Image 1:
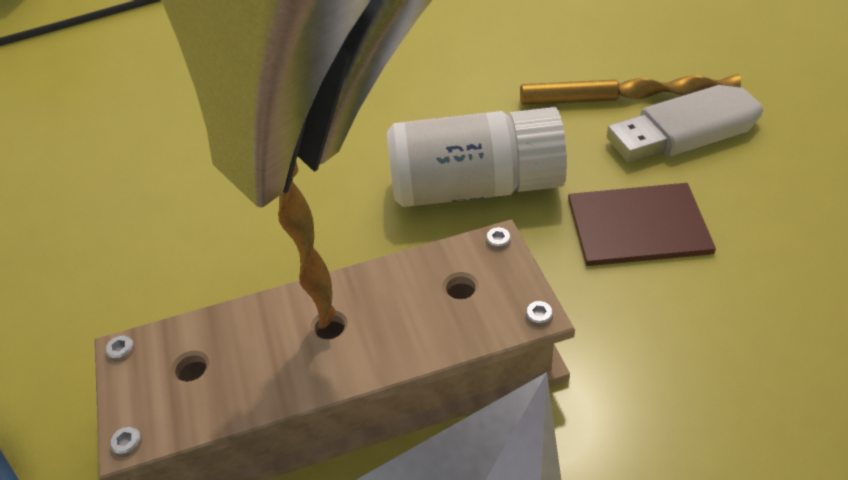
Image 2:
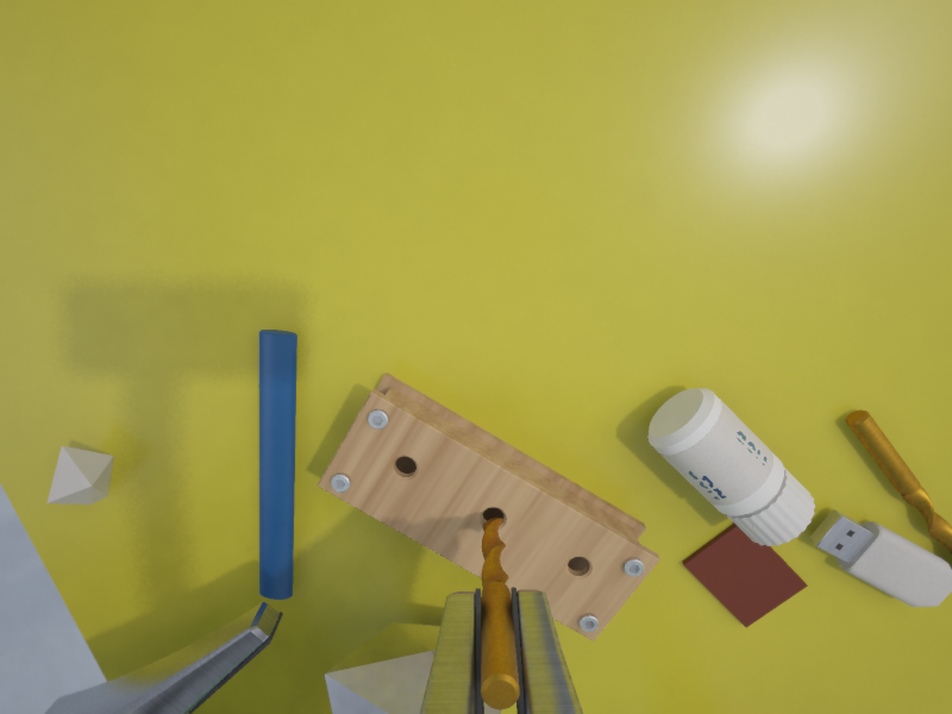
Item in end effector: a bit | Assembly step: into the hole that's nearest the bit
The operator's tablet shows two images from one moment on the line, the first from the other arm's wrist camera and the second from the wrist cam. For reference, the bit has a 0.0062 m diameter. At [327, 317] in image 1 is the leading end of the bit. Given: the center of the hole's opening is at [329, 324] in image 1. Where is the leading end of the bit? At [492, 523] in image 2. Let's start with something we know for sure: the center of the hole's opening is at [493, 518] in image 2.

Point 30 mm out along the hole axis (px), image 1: [302, 224]
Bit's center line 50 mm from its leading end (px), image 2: [497, 635]

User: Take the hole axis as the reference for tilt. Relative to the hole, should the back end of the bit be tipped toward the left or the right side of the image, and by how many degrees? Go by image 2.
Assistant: Toward the left side, 3 degrees

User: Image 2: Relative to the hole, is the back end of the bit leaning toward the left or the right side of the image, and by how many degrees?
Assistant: Toward the right side, 3 degrees
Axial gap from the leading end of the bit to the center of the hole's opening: 2.4 mm

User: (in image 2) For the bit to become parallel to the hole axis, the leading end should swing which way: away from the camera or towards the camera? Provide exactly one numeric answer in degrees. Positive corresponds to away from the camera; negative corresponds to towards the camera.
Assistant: -8

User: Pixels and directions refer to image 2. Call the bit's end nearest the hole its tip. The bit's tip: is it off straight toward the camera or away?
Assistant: Away, by 8°.
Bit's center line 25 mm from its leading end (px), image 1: [297, 223]
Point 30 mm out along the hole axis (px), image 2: [488, 589]
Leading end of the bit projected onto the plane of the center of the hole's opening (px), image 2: [492, 518]
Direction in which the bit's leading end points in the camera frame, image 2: [0.01, -0.11, 0.99]
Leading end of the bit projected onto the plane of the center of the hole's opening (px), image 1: [328, 324]

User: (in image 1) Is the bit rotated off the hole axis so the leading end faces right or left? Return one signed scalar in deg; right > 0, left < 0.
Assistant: 2

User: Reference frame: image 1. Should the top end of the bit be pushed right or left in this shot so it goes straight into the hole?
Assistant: Right.
